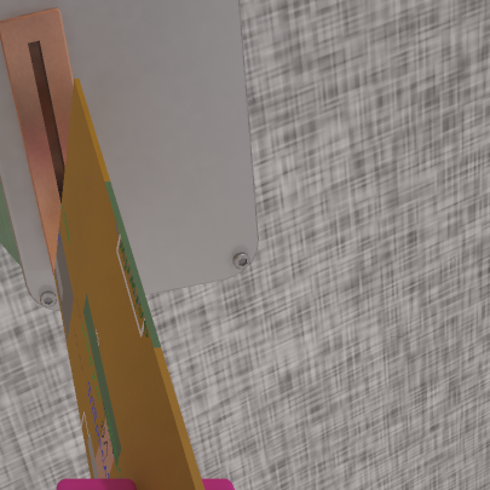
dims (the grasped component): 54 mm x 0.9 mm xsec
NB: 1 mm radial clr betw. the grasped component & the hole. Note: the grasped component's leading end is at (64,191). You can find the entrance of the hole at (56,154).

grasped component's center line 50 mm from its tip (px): (112,406)
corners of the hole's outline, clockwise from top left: (27,43), (39,40), (82,252), (71,254)
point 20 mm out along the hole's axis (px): (62,178)
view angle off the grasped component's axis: 42.9°
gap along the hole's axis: 29.4 mm
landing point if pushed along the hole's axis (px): (55,154)
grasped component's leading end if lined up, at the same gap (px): (65,191)
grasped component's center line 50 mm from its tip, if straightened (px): (92,307)
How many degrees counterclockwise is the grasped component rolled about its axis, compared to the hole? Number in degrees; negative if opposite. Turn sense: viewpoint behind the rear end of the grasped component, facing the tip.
-12.7
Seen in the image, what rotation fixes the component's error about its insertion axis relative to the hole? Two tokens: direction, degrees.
anticlockwise 12.7
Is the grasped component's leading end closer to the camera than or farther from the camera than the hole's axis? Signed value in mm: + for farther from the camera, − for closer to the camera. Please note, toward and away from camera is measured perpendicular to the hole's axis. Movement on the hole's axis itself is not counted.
-0.1
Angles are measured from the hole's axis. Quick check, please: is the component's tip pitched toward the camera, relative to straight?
Yes
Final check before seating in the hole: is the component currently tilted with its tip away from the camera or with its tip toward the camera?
It is tilted with its tip 23.9° toward the camera.
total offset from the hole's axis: 0.2 mm
